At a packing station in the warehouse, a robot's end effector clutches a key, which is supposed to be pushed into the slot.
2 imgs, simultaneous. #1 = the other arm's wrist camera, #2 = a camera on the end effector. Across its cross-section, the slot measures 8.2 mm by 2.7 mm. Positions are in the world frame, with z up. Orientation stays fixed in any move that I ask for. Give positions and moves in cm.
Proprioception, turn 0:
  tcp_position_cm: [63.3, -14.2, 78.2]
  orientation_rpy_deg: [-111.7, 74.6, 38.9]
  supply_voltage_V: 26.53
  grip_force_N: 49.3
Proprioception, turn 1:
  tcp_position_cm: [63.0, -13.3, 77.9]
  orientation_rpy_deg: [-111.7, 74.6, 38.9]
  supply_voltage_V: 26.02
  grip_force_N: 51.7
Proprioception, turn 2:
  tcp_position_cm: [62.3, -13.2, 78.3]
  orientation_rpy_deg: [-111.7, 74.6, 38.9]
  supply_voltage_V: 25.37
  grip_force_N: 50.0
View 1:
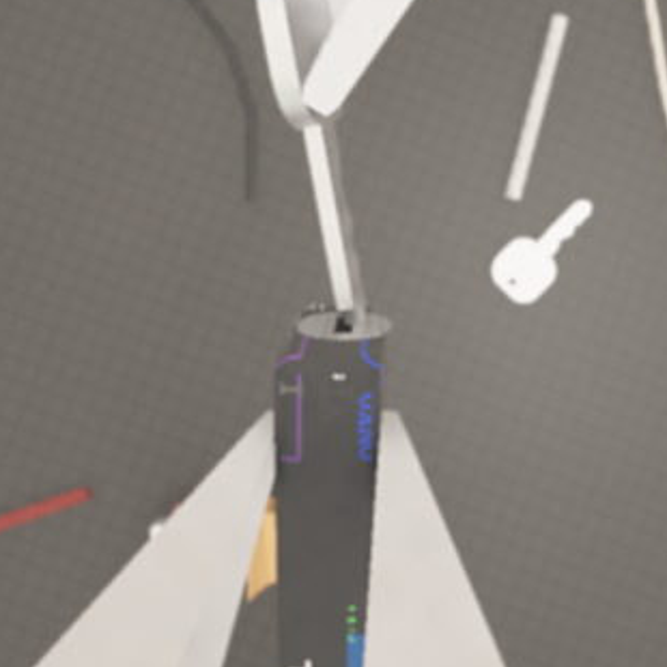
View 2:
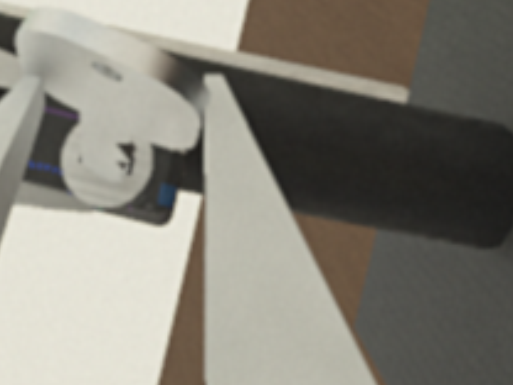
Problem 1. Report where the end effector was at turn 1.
[63.0, -13.3, 77.9]
